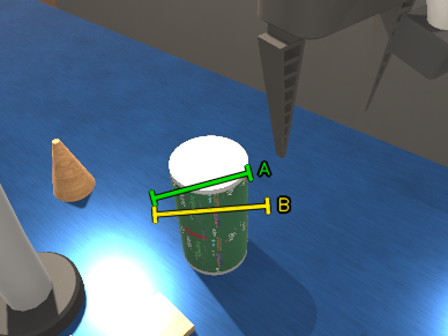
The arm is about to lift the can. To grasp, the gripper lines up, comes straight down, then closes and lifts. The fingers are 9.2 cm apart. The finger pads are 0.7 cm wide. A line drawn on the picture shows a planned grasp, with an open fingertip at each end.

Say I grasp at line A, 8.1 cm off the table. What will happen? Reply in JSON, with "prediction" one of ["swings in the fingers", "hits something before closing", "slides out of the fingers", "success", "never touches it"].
{"prediction": "success"}
